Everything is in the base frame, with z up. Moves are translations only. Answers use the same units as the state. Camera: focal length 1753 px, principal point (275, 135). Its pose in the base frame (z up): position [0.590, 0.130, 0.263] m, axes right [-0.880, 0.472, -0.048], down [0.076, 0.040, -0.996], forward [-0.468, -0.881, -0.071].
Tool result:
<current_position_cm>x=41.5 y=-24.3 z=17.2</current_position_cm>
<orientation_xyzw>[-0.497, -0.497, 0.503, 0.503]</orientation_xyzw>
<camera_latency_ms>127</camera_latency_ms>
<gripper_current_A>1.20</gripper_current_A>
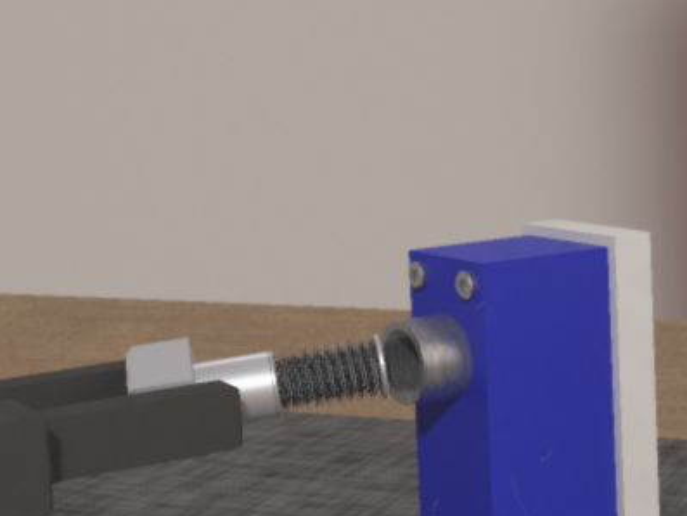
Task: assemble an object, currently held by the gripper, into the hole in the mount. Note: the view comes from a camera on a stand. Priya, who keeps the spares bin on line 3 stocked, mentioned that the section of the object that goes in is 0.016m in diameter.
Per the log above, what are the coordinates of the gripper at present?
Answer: x=41.5 y=-24.3 z=17.2

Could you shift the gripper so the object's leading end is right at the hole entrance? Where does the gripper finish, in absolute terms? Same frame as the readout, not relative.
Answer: x=41.0 y=-24.3 z=17.2

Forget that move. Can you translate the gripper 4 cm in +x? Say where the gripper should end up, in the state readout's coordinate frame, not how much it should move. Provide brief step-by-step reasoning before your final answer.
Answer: Now at x=41.5 y=-24.3 z=17.2
Move by x=4.0 y=0.0 z=0.0
x: 41.5 + 4.0 = 45.5
y: -24.3 + 0.0 = -24.3
z: 17.2 + 0.0 = 17.2
Answer: x=45.5 y=-24.3 z=17.2
